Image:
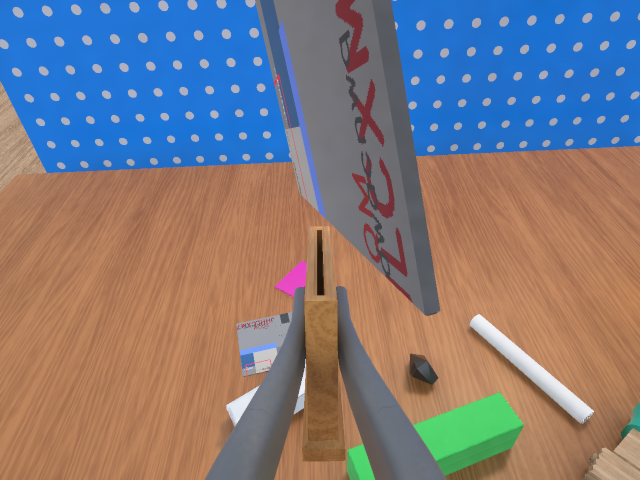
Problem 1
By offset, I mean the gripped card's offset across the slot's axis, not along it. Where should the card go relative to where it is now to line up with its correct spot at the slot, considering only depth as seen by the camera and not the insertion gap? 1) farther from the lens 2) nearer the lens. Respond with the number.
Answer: 1
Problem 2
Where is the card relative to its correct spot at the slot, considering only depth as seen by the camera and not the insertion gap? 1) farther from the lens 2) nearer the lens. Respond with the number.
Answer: 2
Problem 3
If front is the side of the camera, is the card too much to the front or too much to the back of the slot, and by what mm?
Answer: Too much to the front, 65.8 mm.
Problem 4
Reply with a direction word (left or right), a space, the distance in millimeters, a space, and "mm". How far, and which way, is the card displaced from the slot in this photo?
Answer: right 2.3 mm
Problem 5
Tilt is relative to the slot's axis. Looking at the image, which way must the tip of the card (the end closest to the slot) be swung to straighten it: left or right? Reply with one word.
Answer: left
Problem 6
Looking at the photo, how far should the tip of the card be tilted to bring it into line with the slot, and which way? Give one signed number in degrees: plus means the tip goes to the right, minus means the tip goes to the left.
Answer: -11°
